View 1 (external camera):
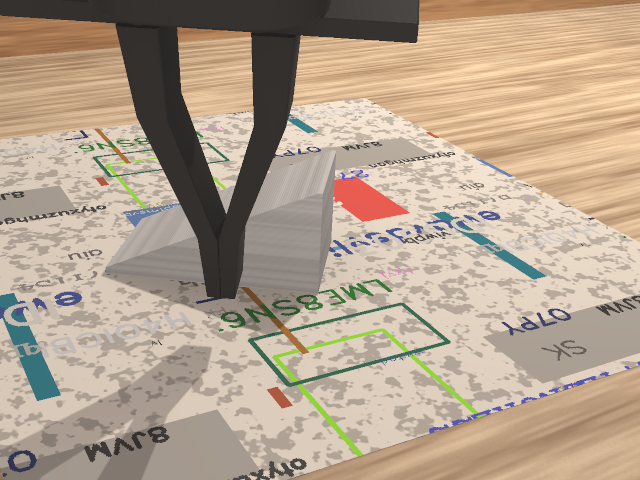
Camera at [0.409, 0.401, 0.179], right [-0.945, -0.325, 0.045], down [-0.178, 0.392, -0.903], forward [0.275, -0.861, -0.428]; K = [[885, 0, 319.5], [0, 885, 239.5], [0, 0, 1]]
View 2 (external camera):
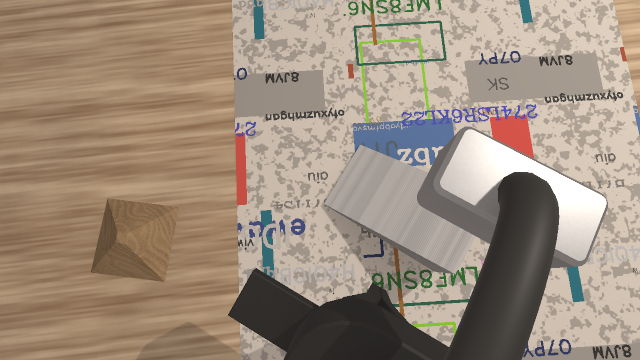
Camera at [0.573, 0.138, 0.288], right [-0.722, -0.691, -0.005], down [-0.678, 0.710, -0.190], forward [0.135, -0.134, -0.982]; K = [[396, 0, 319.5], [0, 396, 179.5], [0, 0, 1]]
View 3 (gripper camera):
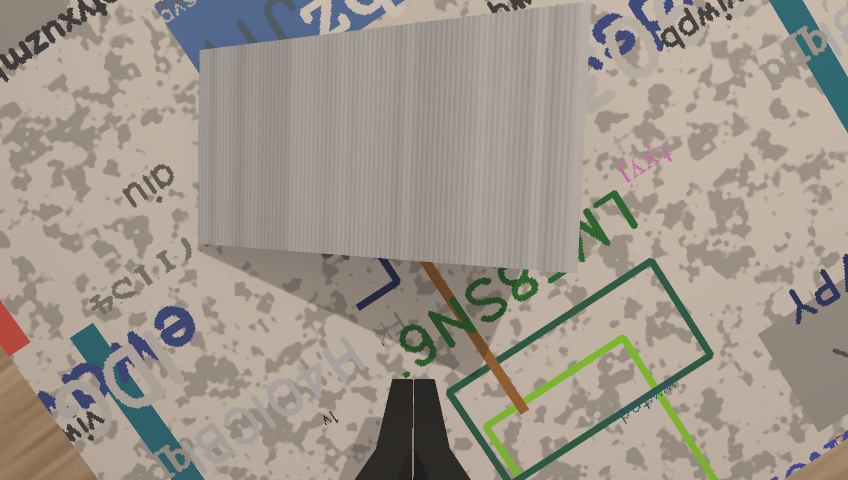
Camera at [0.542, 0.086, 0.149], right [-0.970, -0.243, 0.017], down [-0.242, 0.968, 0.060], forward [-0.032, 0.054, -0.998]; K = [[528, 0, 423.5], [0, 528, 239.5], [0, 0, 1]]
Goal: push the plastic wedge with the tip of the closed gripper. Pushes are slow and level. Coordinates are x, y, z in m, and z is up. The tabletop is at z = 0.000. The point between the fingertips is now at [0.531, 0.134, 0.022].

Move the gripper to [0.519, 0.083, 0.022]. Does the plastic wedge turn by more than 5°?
Yes.
